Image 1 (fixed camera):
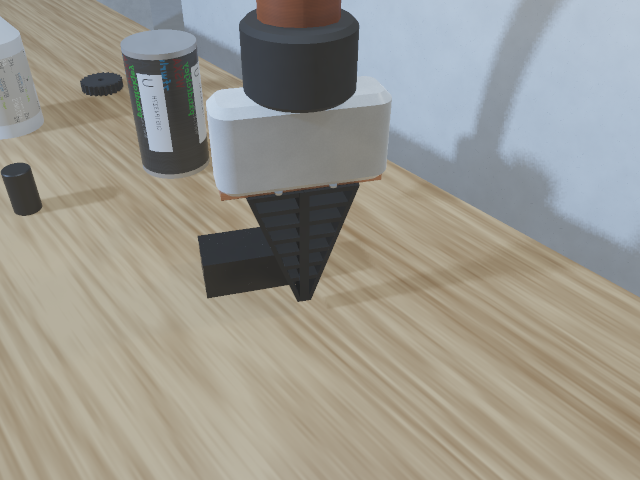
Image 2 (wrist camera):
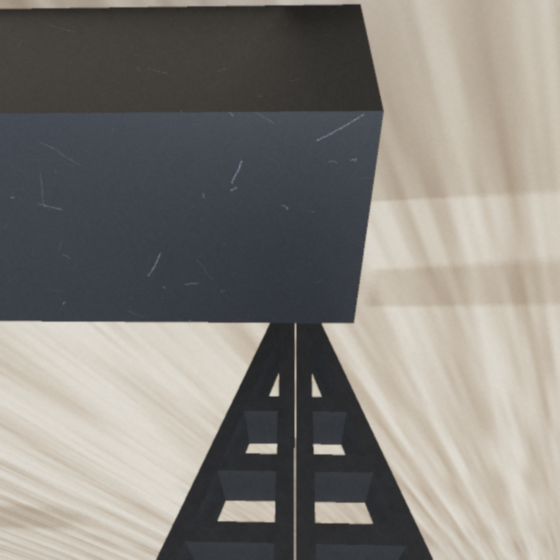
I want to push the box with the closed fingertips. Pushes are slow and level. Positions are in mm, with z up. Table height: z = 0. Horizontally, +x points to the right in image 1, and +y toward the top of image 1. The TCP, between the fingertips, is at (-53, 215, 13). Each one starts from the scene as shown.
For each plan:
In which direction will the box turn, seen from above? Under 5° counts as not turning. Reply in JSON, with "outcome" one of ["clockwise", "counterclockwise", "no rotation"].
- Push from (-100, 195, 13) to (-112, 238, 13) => {"outcome": "clockwise"}
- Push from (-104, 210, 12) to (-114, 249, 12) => {"outcome": "clockwise"}
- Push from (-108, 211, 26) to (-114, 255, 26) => {"outcome": "clockwise"}
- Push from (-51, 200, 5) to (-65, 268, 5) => {"outcome": "counterclockwise"}
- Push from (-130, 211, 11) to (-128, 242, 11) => {"outcome": "clockwise"}
